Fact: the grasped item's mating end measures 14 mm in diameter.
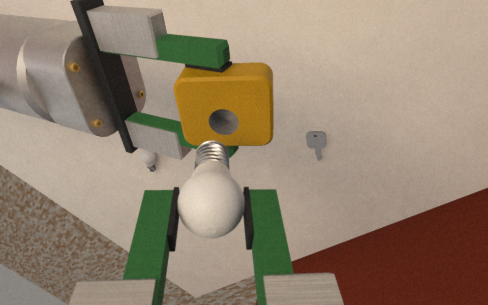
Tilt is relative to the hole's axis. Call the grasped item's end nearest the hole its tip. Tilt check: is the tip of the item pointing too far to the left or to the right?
left
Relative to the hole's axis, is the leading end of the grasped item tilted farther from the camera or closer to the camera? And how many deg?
farther, 2 deg
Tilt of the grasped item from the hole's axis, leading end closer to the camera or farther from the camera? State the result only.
farther
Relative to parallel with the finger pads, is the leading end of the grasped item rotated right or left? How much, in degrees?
0 deg
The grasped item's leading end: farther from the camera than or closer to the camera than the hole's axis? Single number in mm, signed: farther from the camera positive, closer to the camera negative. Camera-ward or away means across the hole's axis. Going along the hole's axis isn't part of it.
0.9
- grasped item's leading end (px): (212,152)
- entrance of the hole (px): (223,122)
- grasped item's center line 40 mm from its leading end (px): (211,229)
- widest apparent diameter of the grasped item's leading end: 32 px
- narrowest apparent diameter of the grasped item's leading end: 25 px
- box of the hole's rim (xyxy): [208, 109, 238, 134]
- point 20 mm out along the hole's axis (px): (217,147)
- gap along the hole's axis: 22.9 mm
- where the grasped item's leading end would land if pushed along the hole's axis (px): (220,123)
